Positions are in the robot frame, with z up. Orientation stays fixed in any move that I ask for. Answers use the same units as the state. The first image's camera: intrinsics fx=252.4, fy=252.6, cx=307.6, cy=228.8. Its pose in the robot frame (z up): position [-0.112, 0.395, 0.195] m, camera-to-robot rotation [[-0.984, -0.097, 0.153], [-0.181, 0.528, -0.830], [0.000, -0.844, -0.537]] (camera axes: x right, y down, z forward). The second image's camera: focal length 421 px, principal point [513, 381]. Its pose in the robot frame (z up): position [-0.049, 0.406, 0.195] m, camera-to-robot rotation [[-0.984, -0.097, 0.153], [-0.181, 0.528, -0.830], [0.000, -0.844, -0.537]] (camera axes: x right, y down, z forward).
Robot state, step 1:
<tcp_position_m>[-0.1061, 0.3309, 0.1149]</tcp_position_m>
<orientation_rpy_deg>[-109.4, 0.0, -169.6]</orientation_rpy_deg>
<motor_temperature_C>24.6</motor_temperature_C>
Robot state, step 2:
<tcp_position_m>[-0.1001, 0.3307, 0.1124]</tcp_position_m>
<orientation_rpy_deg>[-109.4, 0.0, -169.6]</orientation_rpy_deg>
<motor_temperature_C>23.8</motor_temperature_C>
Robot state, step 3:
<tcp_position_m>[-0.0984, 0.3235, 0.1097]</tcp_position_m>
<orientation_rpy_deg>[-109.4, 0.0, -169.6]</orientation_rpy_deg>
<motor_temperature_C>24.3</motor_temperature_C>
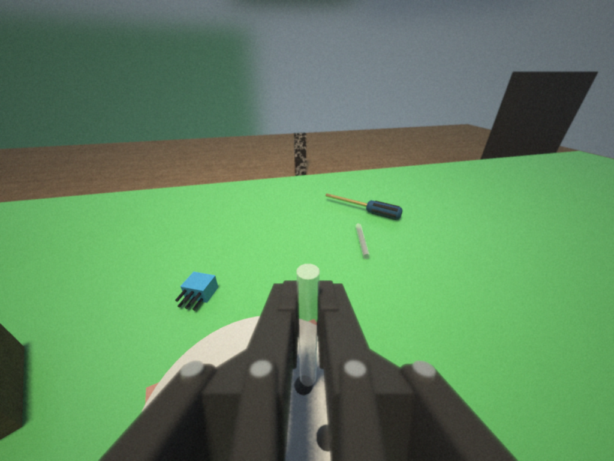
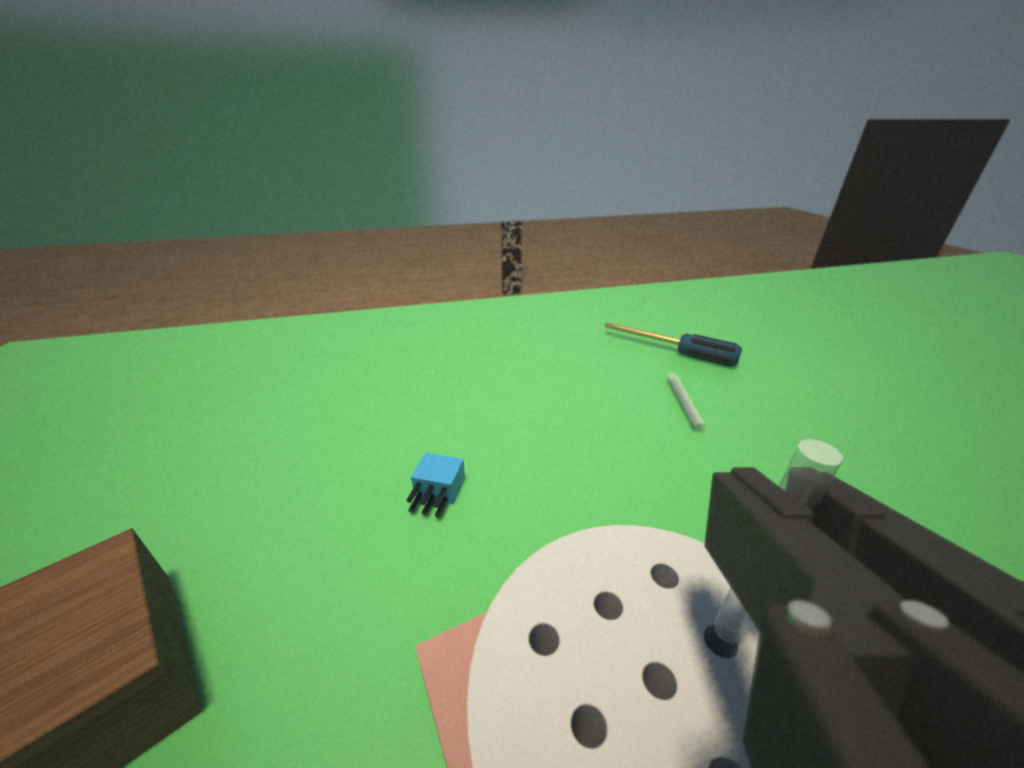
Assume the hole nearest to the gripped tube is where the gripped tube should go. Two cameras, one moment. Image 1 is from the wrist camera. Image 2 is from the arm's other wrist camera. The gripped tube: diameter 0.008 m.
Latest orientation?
[-109.4, 0.0, -169.6]
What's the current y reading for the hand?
0.3235 m
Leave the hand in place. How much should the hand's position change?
[0.0000, 0.0000, 0.0000]
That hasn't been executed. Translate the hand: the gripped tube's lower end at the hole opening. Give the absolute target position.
[-0.0966, 0.3256, 0.1072]
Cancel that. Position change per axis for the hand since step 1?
[0.0077, -0.0074, -0.0052]
